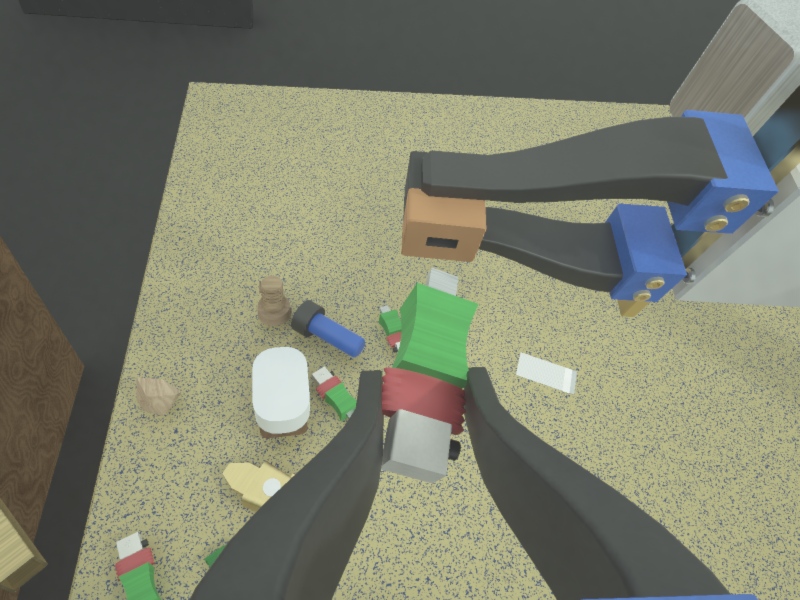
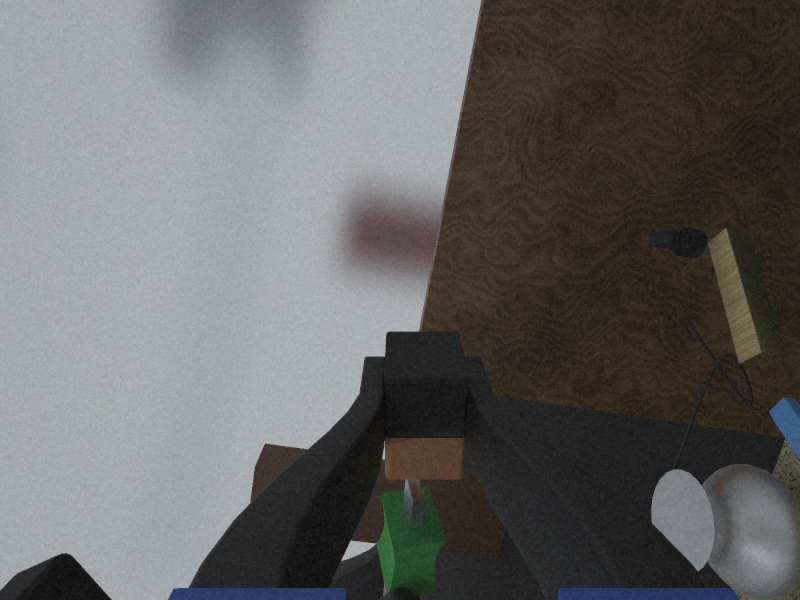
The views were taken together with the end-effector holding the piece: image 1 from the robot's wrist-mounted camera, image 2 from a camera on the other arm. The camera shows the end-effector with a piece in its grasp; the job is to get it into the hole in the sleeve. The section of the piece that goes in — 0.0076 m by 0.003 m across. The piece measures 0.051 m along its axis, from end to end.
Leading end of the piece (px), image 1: (442, 275)
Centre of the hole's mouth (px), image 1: (442, 242)
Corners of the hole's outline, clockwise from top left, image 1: (427, 236), (458, 239), (456, 248), (425, 245)
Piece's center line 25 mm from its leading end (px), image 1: (429, 358)
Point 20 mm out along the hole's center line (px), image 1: (441, 306)
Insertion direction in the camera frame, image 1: [0.05, -0.87, 0.50]
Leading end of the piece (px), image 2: (415, 488)
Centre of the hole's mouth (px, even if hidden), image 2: (422, 448)
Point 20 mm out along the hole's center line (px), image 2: (421, 515)
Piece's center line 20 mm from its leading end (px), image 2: (408, 541)
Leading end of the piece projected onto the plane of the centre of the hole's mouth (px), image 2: (416, 448)
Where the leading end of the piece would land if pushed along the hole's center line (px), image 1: (443, 239)

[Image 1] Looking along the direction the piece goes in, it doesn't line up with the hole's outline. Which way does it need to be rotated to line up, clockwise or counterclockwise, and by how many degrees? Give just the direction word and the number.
counterclockwise 13

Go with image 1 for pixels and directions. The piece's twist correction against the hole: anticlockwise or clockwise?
The twist correction is anticlockwise.

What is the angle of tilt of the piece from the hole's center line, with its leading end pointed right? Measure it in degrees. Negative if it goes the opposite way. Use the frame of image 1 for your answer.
7

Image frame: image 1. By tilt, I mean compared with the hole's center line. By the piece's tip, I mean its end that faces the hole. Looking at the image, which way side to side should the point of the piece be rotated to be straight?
Left

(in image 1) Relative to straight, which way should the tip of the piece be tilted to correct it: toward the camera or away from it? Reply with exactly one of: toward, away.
toward

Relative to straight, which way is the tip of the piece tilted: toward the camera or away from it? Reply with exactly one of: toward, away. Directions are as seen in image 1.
away

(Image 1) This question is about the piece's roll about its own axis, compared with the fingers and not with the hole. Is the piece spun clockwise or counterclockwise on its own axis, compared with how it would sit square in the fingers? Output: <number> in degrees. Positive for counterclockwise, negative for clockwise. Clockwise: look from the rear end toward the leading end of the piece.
-20

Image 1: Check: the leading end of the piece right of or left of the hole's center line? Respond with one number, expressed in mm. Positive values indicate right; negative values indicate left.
0.3

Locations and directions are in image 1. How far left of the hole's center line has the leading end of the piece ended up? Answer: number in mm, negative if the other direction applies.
-0.3

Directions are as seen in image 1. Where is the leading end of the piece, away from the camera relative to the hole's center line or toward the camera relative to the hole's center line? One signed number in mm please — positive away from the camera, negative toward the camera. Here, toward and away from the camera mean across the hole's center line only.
-1.4

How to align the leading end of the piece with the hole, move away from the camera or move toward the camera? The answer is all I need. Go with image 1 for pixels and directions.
Away

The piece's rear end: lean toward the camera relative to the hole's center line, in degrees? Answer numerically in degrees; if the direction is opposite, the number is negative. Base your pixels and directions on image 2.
-7

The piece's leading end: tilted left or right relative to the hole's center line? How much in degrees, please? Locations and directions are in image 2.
5° right

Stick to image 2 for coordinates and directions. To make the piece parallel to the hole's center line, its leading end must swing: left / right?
Left
